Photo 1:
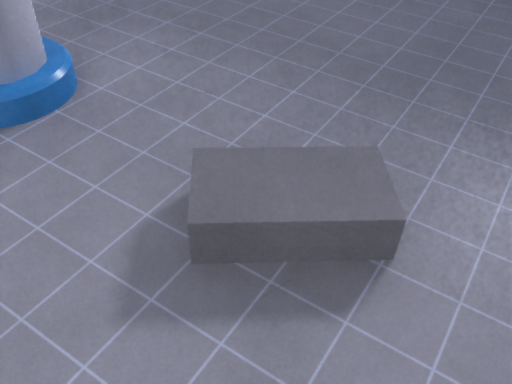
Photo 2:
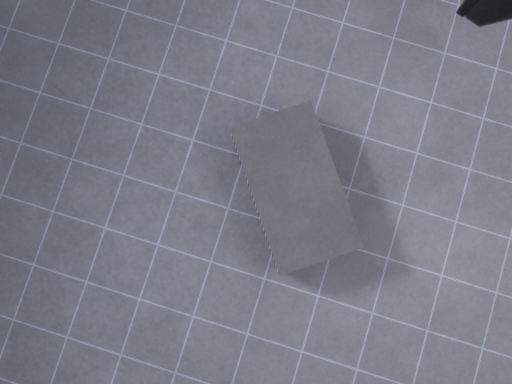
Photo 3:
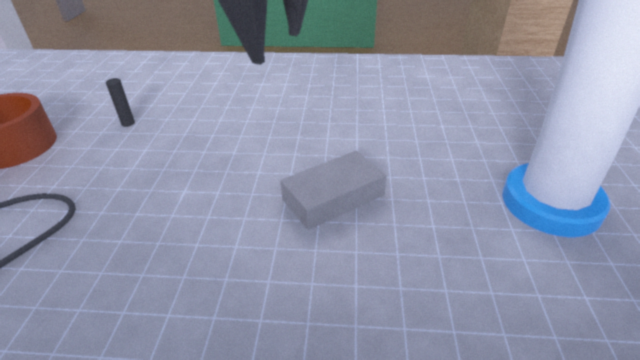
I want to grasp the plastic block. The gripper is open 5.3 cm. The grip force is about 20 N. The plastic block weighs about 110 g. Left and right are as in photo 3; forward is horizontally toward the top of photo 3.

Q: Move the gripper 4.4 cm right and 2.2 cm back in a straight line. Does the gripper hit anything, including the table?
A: No.
